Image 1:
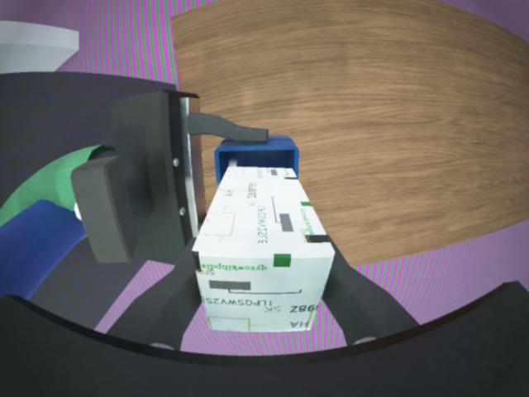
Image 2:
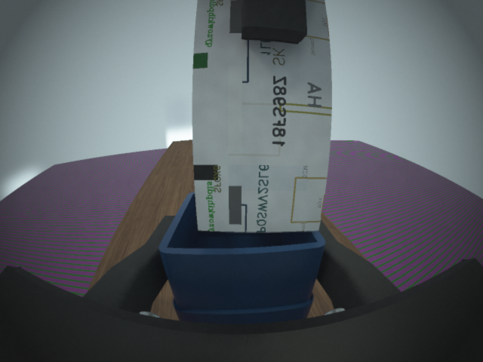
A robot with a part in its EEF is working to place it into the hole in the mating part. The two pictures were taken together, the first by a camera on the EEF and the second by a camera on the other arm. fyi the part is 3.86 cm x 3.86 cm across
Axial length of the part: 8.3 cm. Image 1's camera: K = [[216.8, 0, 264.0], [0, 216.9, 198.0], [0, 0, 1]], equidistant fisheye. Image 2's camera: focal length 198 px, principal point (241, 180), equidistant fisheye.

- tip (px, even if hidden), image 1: (259, 196)
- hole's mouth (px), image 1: (257, 186)
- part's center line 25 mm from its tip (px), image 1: (259, 215)
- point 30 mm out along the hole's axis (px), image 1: (256, 206)
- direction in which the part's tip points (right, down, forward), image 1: [-0.03, -0.40, 0.91]
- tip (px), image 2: (256, 209)
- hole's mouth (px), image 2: (240, 213)
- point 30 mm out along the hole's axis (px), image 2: (238, 135)
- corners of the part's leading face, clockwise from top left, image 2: (216, 193), (291, 193), (315, 231), (201, 231)
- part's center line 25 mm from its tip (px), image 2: (258, 146)
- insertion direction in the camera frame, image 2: [0.02, 0.96, 0.30]
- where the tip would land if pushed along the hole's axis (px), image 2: (256, 211)
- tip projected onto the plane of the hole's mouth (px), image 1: (259, 196)
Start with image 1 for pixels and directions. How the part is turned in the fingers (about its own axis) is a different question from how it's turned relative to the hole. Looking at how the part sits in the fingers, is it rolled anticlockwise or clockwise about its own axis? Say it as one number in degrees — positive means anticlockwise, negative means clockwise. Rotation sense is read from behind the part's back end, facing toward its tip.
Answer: -2.9
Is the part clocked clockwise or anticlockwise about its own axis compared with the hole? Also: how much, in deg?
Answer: 3.2° clockwise
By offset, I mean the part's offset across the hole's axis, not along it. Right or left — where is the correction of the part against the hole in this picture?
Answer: Left
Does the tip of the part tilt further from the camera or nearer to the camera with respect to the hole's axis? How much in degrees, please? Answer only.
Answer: 1.4° nearer
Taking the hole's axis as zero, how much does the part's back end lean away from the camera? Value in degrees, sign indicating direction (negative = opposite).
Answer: +1.4
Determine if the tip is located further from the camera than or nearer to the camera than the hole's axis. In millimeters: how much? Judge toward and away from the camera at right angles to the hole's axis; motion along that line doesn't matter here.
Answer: 6.4 mm further
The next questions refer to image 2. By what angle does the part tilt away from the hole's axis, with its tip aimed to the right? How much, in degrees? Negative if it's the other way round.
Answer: -1.4
